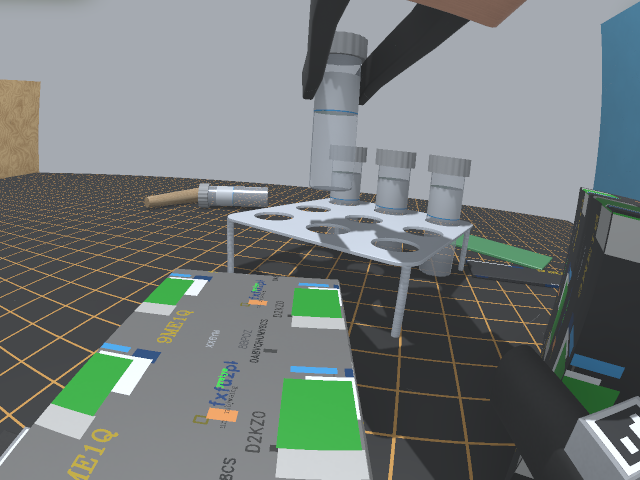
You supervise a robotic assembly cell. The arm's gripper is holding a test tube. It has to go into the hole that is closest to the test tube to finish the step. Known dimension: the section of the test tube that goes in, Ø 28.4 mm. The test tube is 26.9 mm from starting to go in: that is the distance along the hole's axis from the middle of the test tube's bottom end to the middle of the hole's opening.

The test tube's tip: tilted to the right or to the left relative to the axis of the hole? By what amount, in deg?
0.2° right
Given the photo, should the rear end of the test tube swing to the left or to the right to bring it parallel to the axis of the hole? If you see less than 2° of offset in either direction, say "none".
none
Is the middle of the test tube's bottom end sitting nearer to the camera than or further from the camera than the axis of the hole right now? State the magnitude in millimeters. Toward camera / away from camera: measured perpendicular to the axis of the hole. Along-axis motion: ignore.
Unclear from this view: somewhere between 3.0 mm nearer and 10.0 mm further. I'd look again from closer, or from another side.
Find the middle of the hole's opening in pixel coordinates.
(328, 228)
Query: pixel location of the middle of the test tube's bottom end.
(330, 188)
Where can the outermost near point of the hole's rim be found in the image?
(327, 234)
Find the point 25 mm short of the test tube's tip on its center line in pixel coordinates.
(333, 150)
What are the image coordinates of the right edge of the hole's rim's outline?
(350, 230)
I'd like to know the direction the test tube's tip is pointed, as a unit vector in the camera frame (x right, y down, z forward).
[-0.06, 0.96, 0.26]
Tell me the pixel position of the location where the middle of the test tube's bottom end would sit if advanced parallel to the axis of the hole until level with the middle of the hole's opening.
(327, 228)
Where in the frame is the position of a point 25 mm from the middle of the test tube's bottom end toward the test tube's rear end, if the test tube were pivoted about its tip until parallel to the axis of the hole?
(333, 150)
